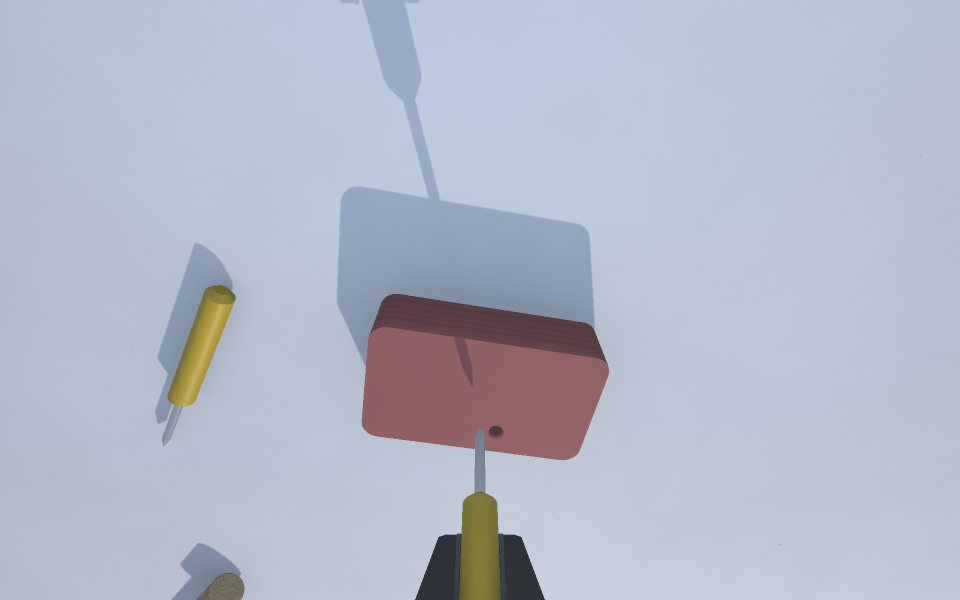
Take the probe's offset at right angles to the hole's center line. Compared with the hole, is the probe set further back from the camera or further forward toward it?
Further forward

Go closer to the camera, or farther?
Farther.

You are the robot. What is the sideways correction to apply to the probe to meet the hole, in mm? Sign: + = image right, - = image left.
+5 mm

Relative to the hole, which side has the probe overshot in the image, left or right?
Left
